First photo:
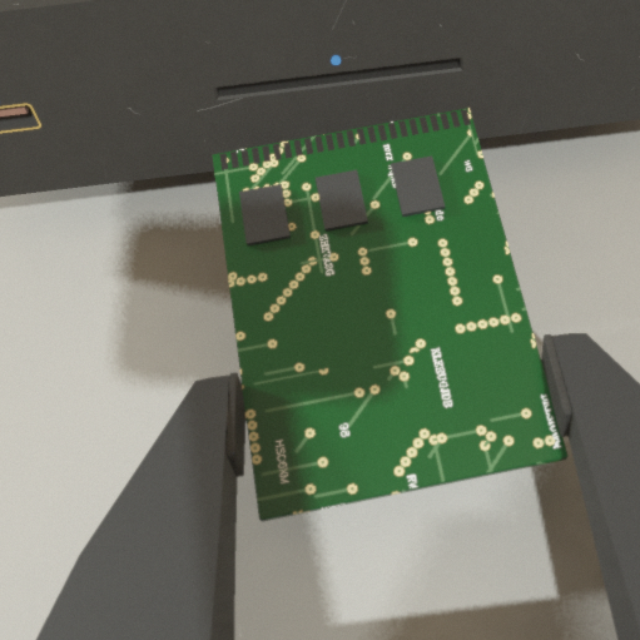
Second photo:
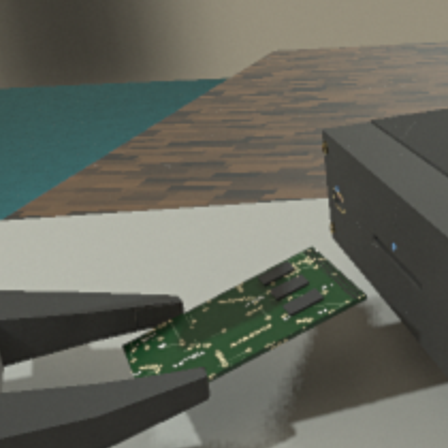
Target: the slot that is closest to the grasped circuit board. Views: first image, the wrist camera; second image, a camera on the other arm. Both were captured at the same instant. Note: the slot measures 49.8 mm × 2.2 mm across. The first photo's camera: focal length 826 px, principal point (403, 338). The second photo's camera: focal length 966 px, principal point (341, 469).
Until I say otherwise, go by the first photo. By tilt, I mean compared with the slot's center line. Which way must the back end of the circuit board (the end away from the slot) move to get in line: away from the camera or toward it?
Toward it
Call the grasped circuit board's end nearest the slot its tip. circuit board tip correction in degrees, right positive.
5.7
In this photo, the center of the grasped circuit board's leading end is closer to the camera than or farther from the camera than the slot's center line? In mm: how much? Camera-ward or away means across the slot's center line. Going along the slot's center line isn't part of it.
0.0 mm
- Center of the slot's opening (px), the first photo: (338, 78)
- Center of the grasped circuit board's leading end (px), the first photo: (342, 133)
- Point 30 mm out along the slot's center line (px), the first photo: (346, 173)
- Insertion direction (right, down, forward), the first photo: [-0.10, -0.77, 0.64]
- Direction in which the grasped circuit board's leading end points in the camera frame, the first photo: [-0.19, -0.90, 0.39]
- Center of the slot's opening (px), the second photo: (395, 260)
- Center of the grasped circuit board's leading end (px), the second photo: (338, 270)
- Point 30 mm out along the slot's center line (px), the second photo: (300, 277)
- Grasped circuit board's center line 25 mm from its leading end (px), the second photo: (265, 308)
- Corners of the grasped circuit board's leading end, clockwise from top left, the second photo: (313, 246), (365, 293), (367, 298), (315, 250)
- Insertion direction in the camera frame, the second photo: [0.96, -0.21, 0.17]
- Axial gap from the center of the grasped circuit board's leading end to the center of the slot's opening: 18.0 mm
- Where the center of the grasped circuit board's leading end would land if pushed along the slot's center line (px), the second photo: (395, 260)
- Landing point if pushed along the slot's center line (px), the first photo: (337, 79)
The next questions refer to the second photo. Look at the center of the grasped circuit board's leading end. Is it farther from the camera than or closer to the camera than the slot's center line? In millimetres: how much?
0.2 mm farther
